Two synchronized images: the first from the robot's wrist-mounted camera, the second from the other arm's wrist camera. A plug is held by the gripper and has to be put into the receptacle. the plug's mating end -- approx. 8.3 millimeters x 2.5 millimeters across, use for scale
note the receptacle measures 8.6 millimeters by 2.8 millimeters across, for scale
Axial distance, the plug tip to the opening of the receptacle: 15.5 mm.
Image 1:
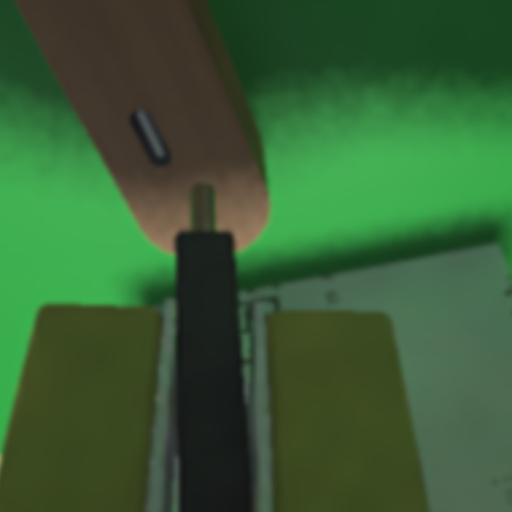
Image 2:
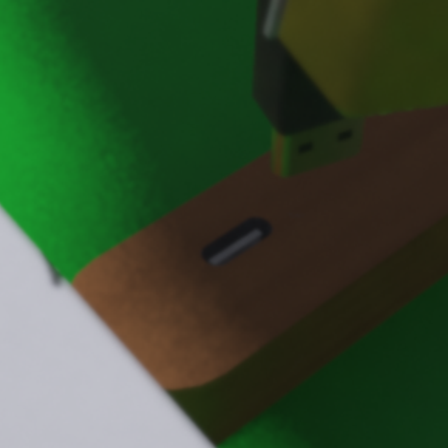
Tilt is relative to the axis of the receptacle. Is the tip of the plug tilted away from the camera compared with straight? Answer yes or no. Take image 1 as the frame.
no

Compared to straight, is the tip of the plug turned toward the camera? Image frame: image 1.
Yes

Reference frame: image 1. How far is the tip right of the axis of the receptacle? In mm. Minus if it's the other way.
5.8

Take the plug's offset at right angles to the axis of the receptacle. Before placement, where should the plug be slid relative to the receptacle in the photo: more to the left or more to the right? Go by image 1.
It should be slid more to the left.

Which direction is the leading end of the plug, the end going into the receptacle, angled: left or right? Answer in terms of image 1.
left

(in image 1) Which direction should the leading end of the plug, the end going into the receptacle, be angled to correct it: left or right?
right

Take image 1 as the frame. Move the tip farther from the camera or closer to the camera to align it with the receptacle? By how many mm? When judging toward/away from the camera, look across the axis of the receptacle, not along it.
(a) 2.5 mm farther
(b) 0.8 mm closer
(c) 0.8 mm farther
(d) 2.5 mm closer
a

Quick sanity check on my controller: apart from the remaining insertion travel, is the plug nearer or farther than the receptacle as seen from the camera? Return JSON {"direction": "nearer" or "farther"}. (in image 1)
{"direction": "nearer"}

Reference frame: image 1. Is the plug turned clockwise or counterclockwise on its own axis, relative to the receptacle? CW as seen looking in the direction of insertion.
Clockwise

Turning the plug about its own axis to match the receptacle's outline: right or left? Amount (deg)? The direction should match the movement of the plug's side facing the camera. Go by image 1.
21 degrees left
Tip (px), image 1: (201, 209)
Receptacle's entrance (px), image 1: (150, 138)
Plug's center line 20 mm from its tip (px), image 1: (208, 380)
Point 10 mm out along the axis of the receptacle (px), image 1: (147, 192)
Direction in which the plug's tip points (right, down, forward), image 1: [-0.05, -0.72, 0.69]
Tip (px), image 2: (315, 158)
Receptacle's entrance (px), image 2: (237, 240)
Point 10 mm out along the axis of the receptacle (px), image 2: (251, 165)
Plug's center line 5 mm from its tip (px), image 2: (319, 117)
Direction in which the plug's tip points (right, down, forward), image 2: [0.09, 0.71, 0.70]
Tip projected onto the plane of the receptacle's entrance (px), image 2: (287, 279)
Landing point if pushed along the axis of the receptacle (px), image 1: (201, 122)
